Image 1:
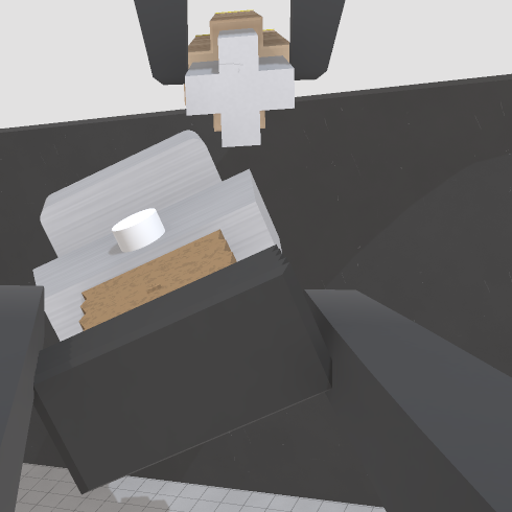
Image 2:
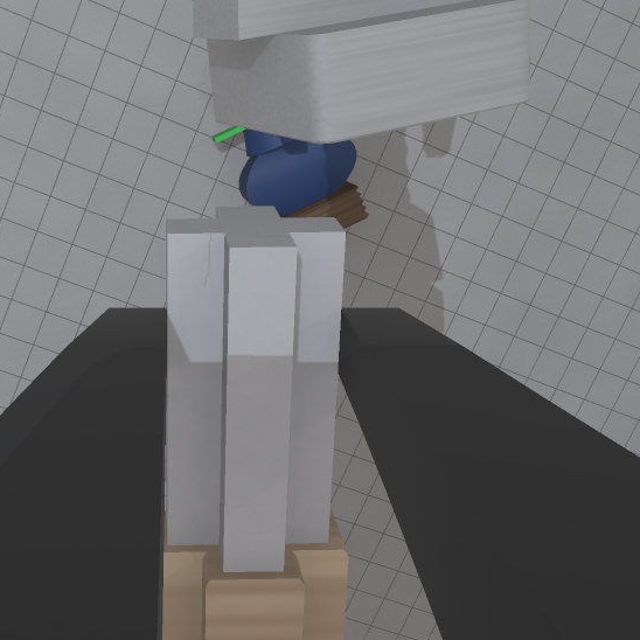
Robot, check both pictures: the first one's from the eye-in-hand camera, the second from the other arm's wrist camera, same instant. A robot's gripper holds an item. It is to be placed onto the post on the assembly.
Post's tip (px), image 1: (239, 92)
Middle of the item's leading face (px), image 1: (151, 237)
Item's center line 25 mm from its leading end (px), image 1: (158, 270)
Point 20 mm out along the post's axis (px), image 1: (240, 102)
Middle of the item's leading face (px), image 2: (363, 111)
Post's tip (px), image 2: (253, 225)
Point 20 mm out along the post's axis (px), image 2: (257, 55)
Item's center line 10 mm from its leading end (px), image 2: (359, 38)
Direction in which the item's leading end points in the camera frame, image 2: [0.13, 0.93, 0.35]
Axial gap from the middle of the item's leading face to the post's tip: 10 mm
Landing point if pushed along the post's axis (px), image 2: (359, 181)
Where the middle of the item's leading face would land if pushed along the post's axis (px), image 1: (155, 226)

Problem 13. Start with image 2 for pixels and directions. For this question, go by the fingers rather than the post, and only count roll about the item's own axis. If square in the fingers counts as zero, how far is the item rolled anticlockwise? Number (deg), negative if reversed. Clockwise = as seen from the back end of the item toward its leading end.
+26

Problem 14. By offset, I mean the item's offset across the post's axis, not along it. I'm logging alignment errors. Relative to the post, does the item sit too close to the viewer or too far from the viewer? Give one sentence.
It sits too far from the viewer.

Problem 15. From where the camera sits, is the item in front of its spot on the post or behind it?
behind

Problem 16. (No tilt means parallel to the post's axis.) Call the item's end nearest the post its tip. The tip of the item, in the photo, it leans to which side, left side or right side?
right

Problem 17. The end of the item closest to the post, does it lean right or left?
It leans right.

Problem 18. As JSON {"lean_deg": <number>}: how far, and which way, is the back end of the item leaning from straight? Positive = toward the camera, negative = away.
{"lean_deg": 2}

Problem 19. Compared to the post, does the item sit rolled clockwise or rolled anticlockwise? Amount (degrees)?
Anticlockwise, 21 deg

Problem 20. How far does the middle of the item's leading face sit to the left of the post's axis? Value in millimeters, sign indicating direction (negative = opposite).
-14

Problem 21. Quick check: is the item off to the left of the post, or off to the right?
It's off to the right.
